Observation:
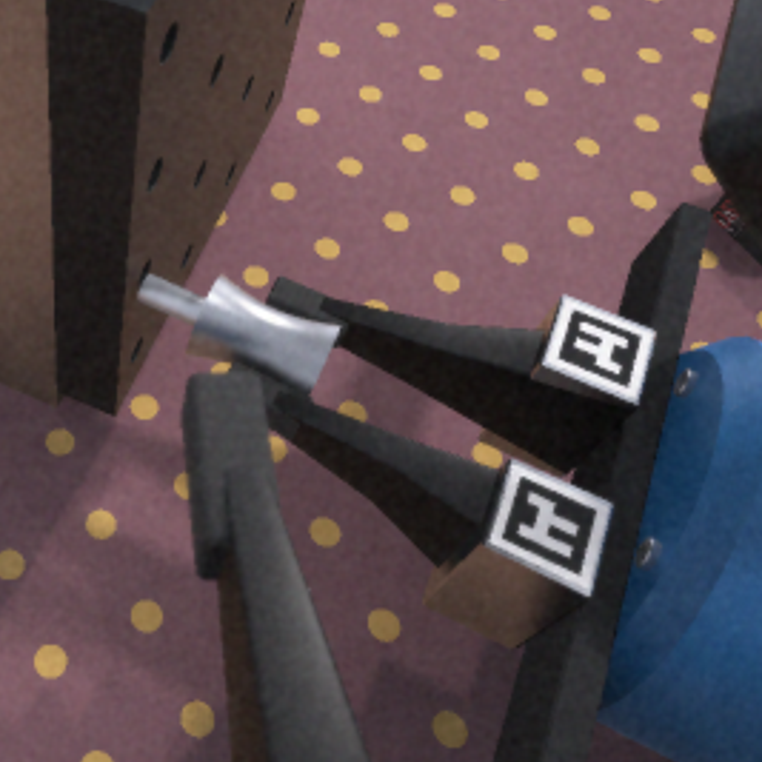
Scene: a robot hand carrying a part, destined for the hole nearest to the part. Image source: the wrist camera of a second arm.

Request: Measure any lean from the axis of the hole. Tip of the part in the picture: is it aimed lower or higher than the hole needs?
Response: higher
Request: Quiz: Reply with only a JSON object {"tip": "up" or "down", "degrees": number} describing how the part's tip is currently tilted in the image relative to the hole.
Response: {"tip": "up", "degrees": 2}
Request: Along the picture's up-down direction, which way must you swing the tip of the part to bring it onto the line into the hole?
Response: Downward
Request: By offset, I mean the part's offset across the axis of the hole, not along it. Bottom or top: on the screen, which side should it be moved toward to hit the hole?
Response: top
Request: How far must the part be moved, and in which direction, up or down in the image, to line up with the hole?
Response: 2.7 mm up
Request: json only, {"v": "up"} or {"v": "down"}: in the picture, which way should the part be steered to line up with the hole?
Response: {"v": "up"}
